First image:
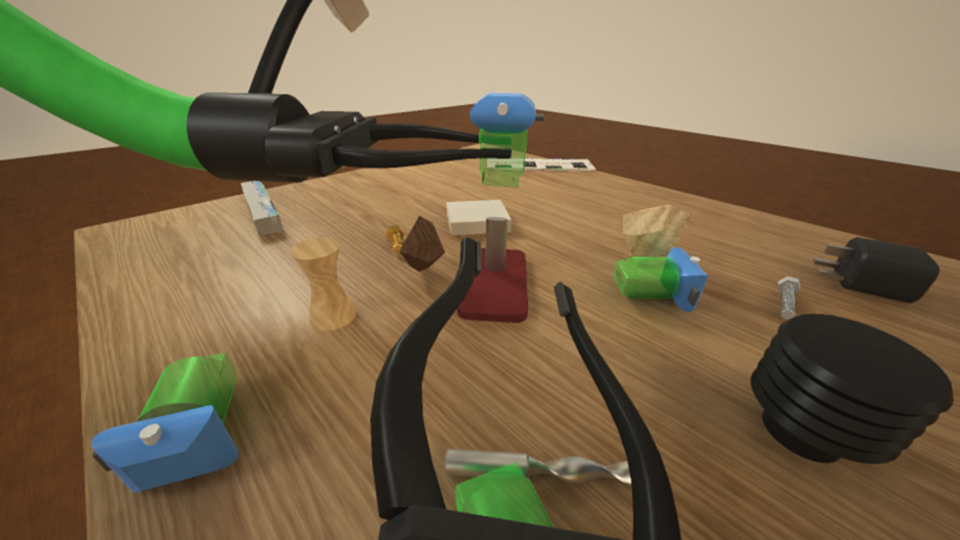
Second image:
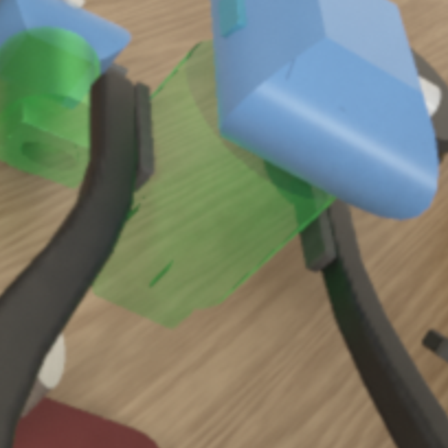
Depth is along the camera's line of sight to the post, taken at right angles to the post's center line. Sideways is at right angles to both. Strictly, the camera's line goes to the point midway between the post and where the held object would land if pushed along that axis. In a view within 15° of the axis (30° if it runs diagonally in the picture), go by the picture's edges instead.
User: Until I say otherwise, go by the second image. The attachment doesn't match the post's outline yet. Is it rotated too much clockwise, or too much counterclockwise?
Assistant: It's rotated too much clockwise.
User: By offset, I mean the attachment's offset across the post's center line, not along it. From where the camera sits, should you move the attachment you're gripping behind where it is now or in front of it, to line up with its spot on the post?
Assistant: In front
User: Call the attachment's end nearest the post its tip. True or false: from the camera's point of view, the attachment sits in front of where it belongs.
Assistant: False
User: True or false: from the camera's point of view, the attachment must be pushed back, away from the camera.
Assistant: False
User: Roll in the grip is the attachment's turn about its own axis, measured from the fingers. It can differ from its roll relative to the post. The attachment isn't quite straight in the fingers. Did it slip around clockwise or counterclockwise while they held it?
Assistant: It slipped around clockwise, 2.9 degrees.
